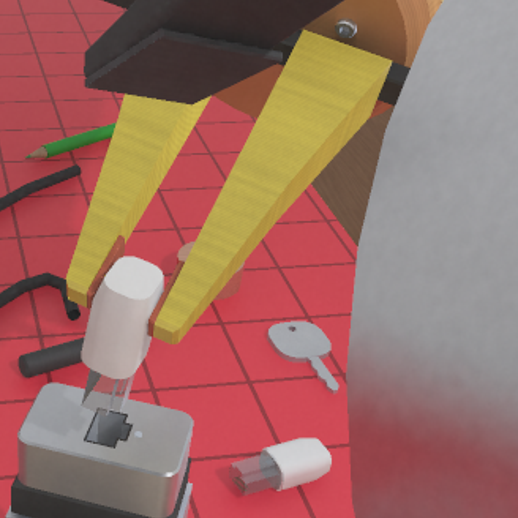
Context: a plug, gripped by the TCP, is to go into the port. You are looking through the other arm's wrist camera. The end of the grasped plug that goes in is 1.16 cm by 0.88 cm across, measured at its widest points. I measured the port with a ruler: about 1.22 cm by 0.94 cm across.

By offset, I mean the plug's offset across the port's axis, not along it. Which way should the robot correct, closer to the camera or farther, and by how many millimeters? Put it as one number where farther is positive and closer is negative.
+5 mm
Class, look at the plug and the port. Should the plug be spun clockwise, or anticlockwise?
anticlockwise
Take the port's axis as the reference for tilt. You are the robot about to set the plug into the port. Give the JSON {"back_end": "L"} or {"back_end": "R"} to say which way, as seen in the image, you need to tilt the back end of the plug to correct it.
{"back_end": "L"}
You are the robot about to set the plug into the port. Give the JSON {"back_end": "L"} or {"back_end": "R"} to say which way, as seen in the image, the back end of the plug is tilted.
{"back_end": "R"}
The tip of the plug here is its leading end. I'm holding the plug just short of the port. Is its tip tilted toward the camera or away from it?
Away from the camera.
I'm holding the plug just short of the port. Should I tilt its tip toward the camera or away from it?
Toward the camera.
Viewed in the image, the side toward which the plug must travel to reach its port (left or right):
Right
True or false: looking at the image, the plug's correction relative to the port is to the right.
True
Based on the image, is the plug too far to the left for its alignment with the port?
Yes
